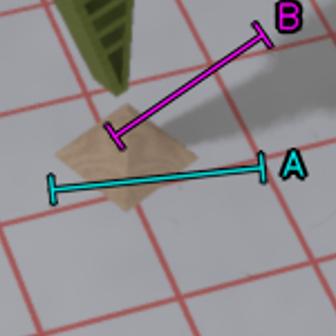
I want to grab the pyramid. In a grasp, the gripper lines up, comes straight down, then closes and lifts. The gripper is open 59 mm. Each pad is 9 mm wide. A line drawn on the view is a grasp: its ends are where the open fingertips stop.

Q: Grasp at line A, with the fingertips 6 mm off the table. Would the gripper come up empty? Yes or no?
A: Yes
